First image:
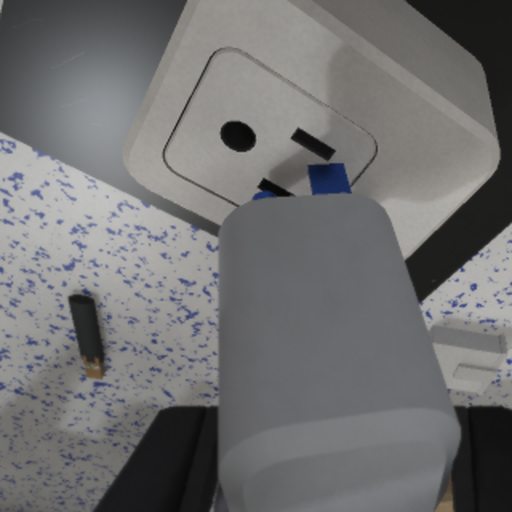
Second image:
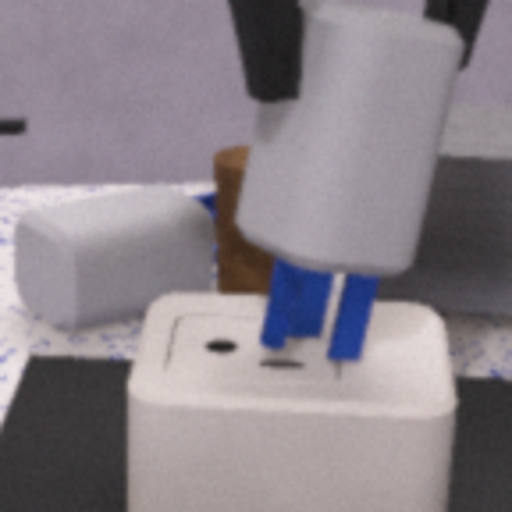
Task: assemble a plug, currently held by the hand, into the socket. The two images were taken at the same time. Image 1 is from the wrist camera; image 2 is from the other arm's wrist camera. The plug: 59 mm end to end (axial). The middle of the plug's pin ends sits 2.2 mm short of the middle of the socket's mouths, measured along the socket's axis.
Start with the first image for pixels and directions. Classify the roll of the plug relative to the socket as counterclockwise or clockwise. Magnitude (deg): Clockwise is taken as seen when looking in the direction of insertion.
counterclockwise, 32 deg
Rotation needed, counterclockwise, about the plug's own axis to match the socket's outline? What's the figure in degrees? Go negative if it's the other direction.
-32
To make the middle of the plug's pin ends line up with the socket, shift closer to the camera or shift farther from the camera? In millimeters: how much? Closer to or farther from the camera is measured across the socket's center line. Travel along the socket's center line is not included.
closer, 5.9 mm
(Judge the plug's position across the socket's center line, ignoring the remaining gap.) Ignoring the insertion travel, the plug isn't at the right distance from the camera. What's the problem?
It's too far from the camera.
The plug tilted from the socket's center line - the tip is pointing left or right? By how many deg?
left, 12 deg
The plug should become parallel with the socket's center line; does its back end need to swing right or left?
left
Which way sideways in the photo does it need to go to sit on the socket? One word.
left
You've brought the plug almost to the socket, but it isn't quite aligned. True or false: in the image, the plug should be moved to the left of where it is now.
True
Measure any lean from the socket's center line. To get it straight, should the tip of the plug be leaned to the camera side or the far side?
Lean it 6° to the camera side.
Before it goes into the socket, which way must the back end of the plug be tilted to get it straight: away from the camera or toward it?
The back end must be tilted 6° away from the camera.
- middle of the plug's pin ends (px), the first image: [298, 198]
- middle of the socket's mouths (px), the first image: [269, 154]
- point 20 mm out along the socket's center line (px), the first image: [248, 229]
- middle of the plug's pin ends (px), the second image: [299, 347]
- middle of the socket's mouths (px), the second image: [254, 348]
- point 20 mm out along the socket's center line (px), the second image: [258, 243]
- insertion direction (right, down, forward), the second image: [-0.01, 0.91, 0.40]
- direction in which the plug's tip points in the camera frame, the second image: [-0.18, 0.95, 0.27]
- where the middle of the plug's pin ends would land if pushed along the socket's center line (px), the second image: [298, 358]
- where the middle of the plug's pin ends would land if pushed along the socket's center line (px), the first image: [299, 191]
